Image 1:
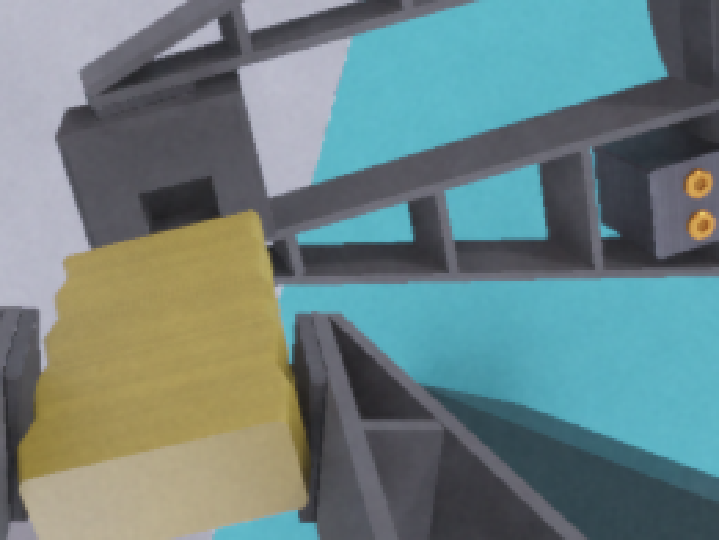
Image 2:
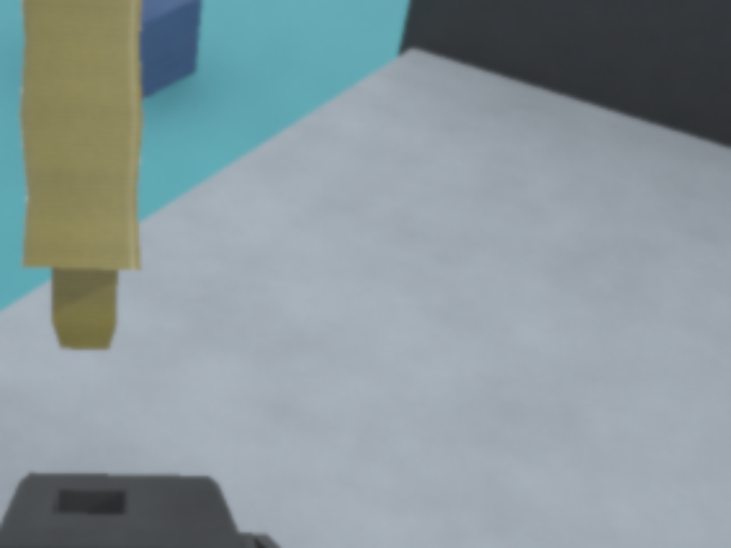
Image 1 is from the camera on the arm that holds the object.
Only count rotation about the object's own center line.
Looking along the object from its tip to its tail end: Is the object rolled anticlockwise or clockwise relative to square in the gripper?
clockwise
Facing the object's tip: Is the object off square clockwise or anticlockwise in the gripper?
clockwise
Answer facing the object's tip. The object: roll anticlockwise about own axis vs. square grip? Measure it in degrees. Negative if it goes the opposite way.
-16
